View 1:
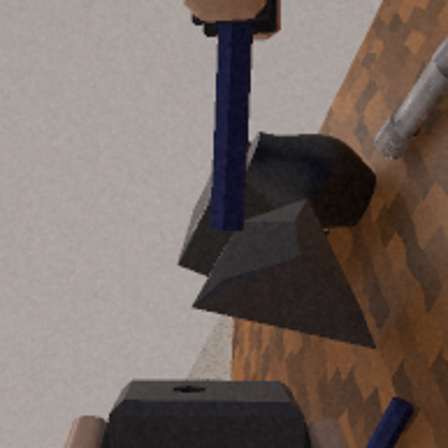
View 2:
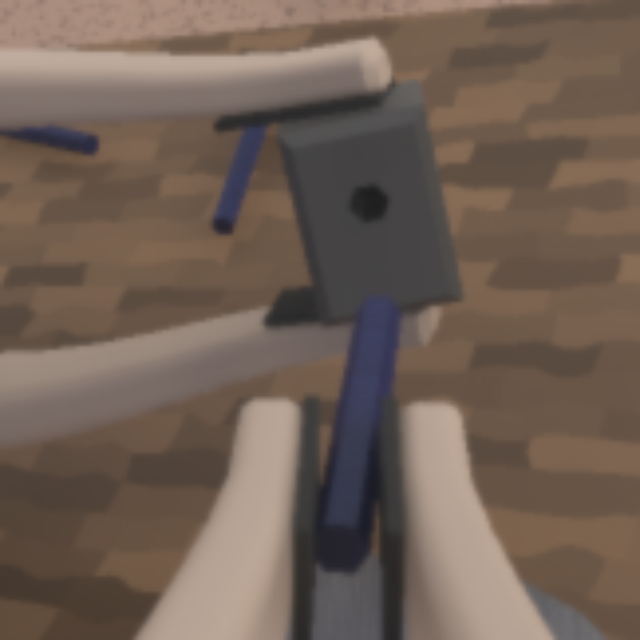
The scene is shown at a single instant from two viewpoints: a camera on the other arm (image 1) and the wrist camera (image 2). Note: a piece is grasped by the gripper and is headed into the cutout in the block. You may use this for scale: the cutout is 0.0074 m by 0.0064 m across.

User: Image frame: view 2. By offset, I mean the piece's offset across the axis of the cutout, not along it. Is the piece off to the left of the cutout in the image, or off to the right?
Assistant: It's off to the right.
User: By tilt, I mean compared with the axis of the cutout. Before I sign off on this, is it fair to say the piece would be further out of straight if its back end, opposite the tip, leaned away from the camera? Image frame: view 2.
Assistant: Yes
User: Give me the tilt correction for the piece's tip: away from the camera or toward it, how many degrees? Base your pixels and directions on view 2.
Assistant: Away from the camera, 3°
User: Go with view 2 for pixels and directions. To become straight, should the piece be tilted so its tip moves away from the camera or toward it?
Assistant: It should be tilted so its tip moves away from the camera.
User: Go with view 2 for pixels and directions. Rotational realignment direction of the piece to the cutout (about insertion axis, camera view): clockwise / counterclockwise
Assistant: counterclockwise
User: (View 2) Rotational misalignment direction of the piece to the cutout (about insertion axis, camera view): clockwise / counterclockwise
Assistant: clockwise
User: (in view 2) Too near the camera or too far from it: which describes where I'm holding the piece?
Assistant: Too far from it.
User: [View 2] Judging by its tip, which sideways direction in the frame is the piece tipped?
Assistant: Right
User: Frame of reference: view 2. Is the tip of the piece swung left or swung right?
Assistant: It's swung right.
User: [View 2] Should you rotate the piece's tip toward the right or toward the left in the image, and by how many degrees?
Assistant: Toward the left, 5°
